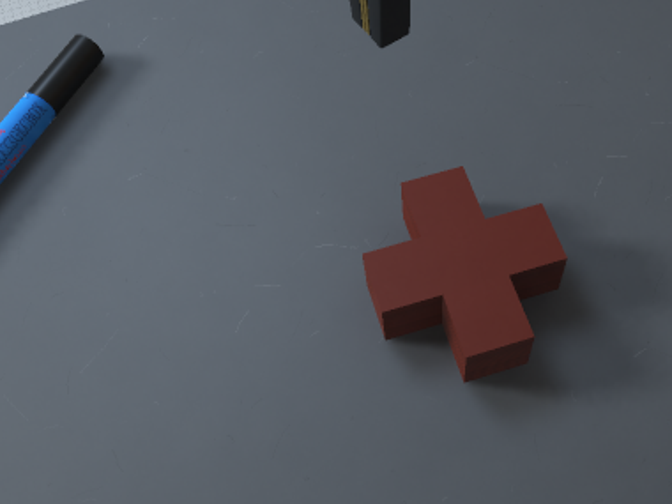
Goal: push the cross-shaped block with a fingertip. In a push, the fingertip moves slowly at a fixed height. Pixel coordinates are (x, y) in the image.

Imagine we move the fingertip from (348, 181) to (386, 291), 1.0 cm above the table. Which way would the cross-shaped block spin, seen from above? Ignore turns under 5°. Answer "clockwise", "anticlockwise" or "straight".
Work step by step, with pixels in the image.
In the image, it goes mostly down.
The center of mass is at (463, 272).
The push's line passes left of the center of mass.
Pushing down, left of the center of mass, turns it counterclockwise.
Answer: anticlockwise
